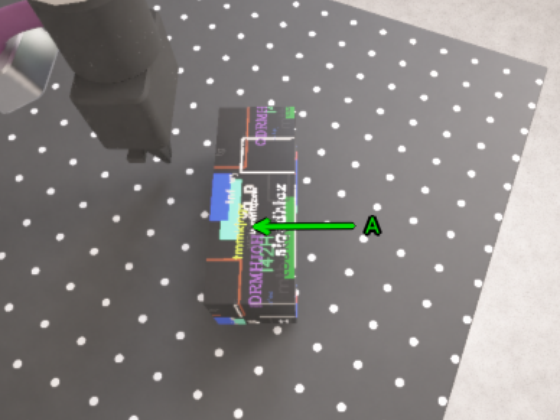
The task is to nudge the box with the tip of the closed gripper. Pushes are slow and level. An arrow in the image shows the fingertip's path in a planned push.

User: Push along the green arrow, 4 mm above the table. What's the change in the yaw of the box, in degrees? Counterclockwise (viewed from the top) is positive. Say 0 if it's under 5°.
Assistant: 0
